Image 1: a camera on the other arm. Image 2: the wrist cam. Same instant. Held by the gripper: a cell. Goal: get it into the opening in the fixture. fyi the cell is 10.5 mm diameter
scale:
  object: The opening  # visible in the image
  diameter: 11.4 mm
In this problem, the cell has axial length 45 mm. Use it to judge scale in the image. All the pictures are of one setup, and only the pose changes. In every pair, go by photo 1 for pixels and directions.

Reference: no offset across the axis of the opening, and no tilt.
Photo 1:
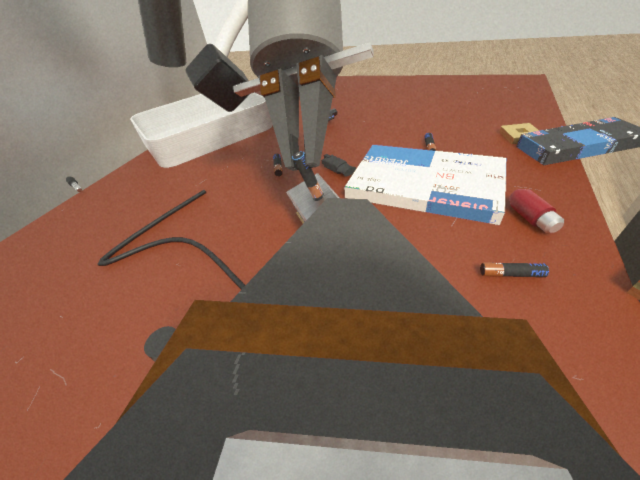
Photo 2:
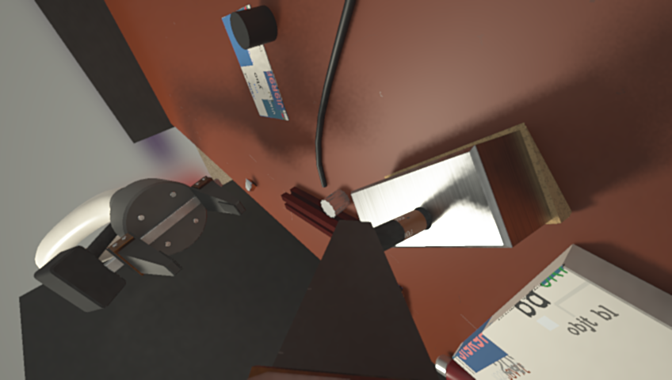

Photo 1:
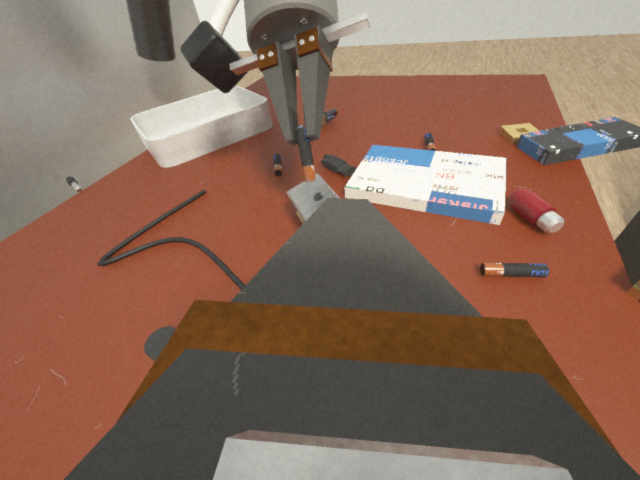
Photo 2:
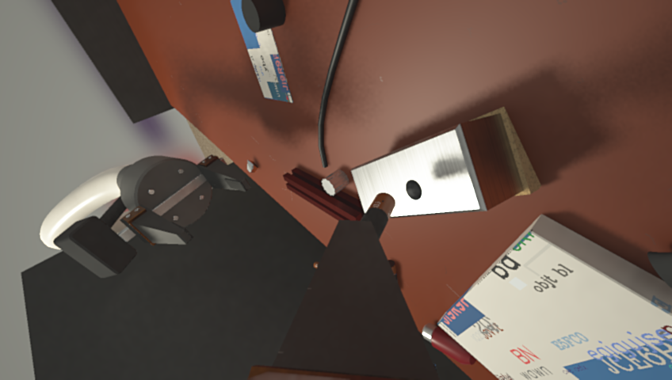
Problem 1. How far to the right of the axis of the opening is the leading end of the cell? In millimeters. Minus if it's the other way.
0

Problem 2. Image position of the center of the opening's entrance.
(318, 196)

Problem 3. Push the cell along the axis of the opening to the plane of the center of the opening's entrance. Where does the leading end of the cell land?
(318, 196)

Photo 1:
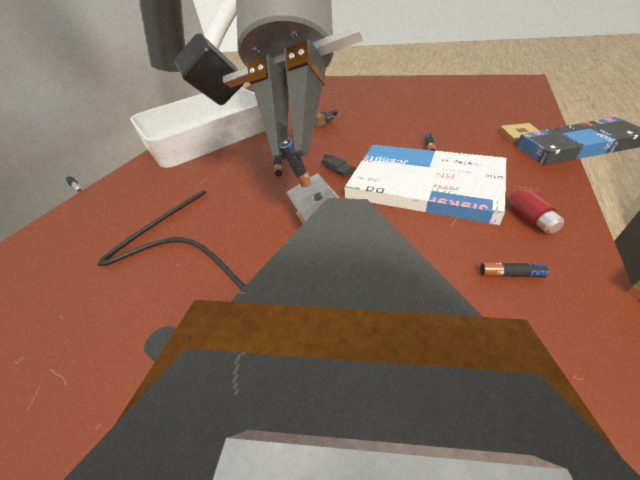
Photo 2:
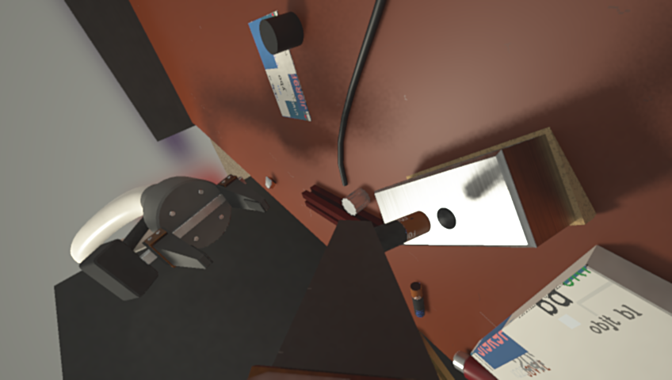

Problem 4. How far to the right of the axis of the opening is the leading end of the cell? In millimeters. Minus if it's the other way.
-4

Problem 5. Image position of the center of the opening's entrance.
(318, 196)

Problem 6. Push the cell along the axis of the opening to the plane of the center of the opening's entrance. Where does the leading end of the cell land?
(313, 196)

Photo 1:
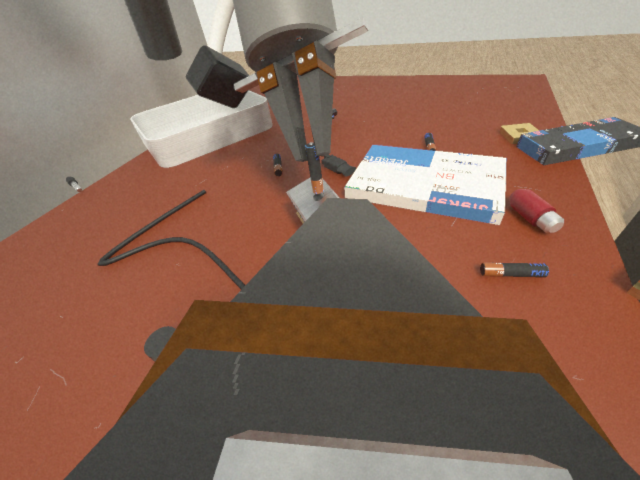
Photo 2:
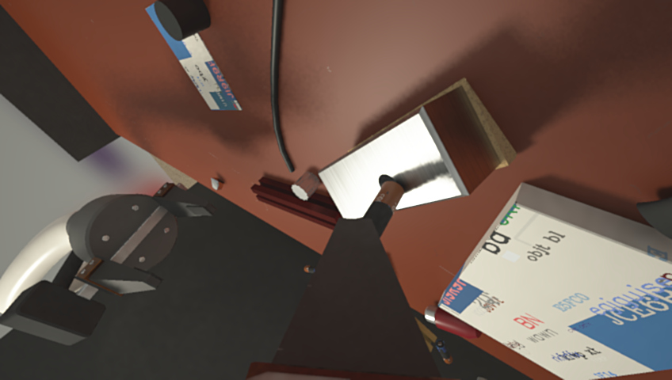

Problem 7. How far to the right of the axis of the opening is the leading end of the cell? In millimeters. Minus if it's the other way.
2

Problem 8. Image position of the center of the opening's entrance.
(318, 196)

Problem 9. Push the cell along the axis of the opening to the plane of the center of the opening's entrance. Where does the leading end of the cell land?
(319, 192)

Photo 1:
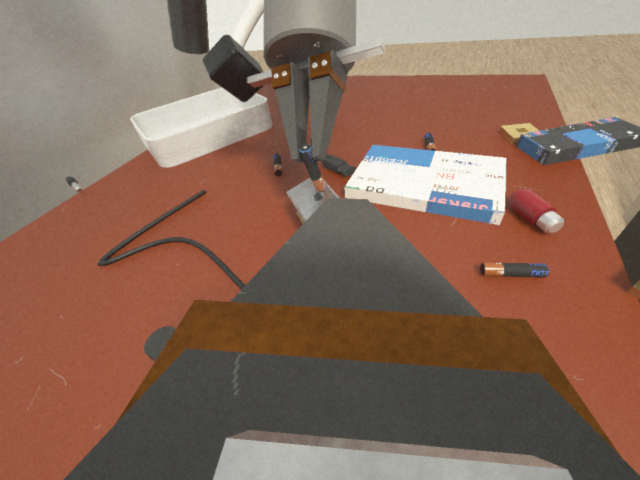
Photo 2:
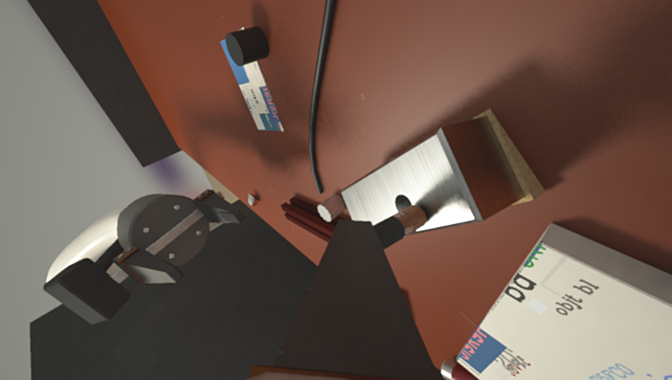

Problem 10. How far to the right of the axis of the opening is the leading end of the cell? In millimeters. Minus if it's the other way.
5

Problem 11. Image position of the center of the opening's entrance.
(318, 196)

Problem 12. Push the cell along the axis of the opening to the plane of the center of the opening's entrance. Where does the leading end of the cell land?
(320, 189)
